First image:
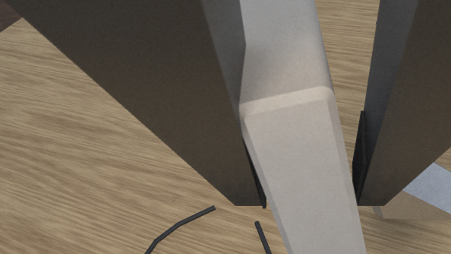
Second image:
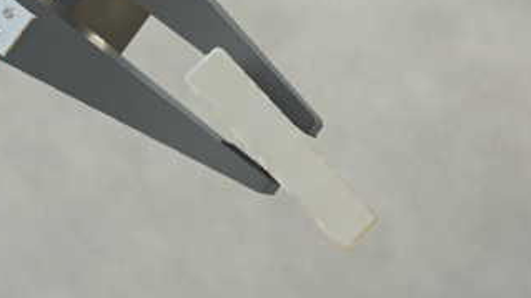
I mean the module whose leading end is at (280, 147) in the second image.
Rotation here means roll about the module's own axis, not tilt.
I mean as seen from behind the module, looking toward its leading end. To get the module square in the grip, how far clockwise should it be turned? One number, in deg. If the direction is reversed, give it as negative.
11
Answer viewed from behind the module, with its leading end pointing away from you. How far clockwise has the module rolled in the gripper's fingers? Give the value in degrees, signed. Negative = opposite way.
-11
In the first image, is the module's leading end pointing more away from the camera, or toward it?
Away
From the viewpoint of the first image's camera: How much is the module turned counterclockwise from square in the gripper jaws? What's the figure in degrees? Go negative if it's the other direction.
11
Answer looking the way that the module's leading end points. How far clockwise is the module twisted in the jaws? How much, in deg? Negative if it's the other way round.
-11
